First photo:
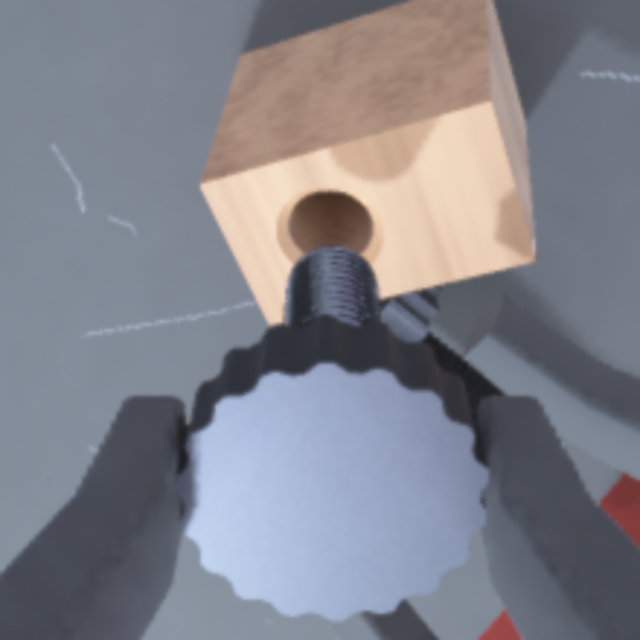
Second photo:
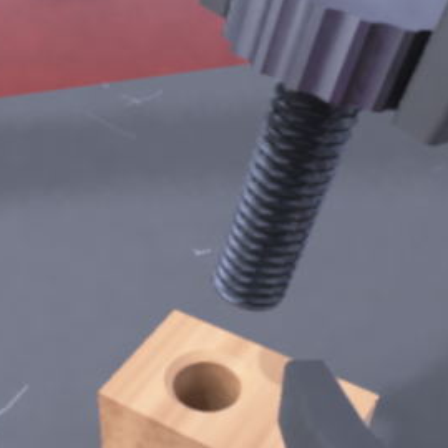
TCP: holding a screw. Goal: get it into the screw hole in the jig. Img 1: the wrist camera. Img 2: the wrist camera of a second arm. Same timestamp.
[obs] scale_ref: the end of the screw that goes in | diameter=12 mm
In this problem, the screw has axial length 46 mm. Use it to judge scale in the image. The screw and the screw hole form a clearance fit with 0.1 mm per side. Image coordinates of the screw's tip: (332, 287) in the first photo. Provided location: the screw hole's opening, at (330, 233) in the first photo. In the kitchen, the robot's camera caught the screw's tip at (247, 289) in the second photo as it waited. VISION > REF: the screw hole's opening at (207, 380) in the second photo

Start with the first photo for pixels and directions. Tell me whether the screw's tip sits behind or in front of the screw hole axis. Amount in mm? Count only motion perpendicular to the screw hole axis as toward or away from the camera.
in front, 5.3 mm

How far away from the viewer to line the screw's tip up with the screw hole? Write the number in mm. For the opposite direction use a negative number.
5.3

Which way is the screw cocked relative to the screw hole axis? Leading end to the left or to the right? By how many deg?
left, 3.3°

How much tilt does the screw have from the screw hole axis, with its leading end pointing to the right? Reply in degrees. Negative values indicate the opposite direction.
-3.3

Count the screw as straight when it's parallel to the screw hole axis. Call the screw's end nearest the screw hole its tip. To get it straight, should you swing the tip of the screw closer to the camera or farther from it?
closer
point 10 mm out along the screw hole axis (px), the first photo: (323, 275)
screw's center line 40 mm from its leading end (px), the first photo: (332, 466)
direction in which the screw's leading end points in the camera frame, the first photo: [0.00, -0.54, 0.84]
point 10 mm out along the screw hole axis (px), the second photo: (210, 339)
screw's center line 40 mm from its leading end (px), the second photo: (343, 31)
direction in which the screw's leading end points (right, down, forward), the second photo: [-0.19, 0.70, 0.69]
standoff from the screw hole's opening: 19.5 mm
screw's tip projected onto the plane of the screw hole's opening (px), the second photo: (236, 373)
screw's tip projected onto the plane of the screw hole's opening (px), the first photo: (344, 203)

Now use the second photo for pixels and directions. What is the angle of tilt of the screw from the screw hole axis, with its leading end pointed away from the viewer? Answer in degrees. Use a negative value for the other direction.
-4.8
